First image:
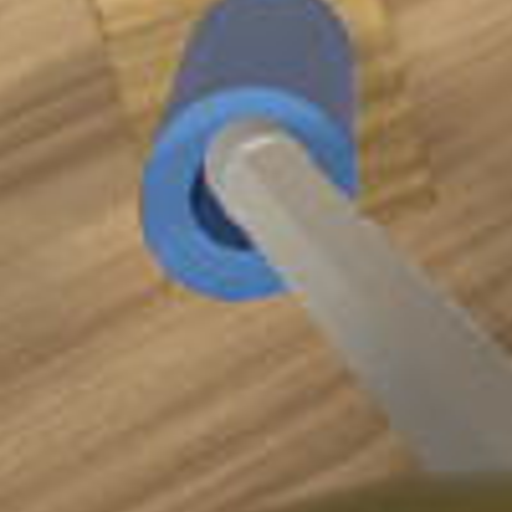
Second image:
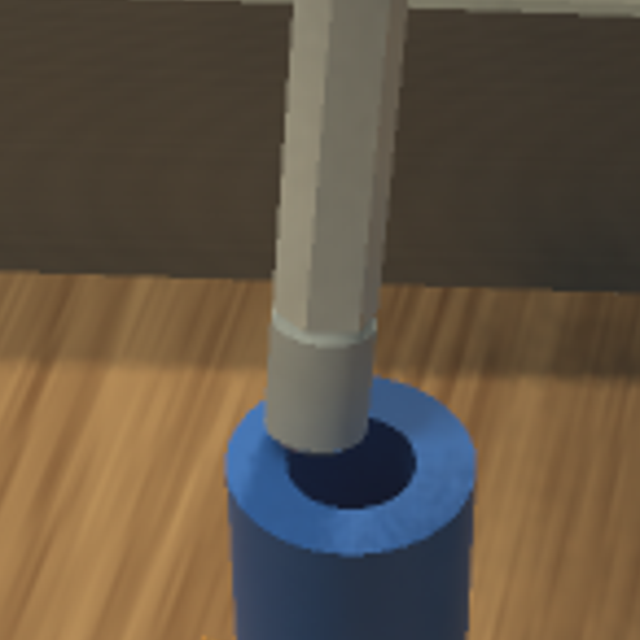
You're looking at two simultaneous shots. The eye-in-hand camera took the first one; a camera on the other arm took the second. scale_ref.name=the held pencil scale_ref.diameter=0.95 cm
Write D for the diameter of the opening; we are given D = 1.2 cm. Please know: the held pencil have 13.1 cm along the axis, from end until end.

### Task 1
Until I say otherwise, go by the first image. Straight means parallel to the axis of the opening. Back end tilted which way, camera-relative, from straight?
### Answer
Toward the camera.
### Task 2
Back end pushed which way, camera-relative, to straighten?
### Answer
Away from the camera.
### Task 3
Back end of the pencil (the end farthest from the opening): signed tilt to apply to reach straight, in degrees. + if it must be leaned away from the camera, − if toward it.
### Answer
6°
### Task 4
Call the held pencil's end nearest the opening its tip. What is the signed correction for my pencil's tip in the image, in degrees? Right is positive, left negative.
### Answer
13°
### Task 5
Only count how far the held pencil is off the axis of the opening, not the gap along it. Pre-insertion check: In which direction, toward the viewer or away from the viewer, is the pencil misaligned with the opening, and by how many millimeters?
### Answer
Toward the viewer, 4 mm
